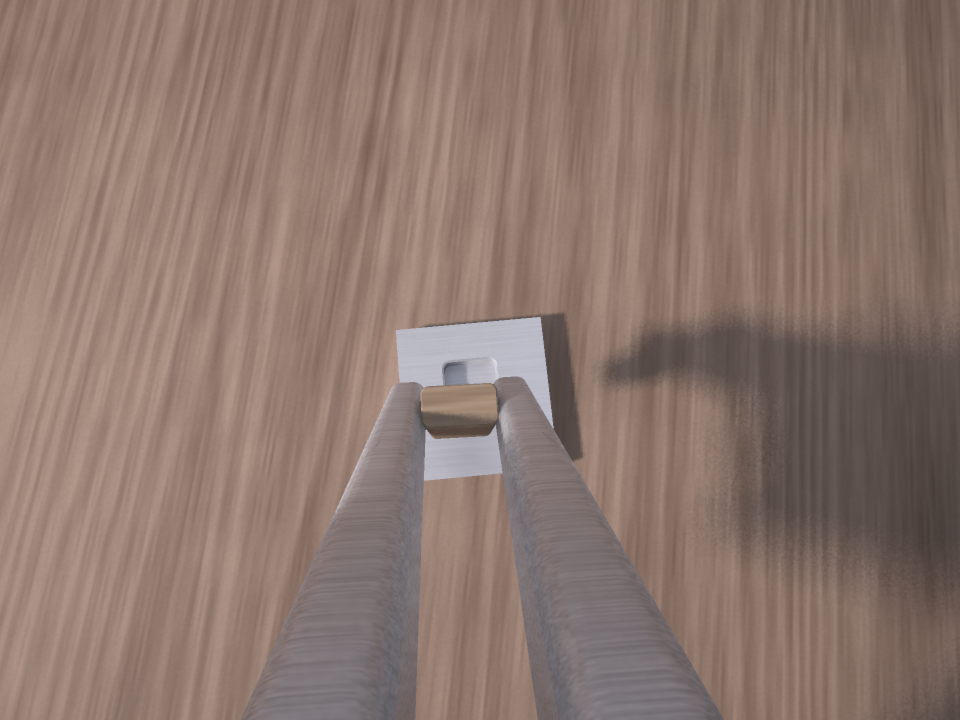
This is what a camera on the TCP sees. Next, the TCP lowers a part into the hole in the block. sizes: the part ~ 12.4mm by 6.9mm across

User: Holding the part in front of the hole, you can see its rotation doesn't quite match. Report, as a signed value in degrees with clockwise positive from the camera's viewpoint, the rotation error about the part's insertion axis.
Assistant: +2 degrees
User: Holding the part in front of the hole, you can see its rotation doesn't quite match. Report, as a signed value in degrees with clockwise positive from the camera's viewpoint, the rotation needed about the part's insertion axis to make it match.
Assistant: -2 degrees
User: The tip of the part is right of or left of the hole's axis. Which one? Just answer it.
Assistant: Left
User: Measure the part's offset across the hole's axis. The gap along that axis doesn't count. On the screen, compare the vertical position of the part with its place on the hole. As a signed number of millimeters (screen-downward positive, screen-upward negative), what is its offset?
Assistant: +14.4 mm
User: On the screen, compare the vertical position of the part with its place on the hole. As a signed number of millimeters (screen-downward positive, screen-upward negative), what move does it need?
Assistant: -14.4 mm
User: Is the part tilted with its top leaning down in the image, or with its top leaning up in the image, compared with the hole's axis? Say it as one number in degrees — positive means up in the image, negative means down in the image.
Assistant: 0
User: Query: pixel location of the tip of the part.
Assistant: (460, 420)
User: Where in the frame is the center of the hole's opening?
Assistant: (470, 375)
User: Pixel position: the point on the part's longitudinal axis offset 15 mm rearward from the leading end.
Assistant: (460, 413)
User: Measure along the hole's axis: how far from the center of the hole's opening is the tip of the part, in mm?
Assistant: Unclear when looking along the axis: about 23 to 40 mm. A look from the side would help.
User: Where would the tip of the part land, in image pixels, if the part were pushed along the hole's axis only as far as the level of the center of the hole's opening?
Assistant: (463, 431)
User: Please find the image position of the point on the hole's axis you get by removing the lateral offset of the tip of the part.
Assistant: (468, 350)
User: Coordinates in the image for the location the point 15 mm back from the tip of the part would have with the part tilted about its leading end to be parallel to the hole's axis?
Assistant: (458, 413)
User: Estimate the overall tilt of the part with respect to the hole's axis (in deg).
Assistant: 1
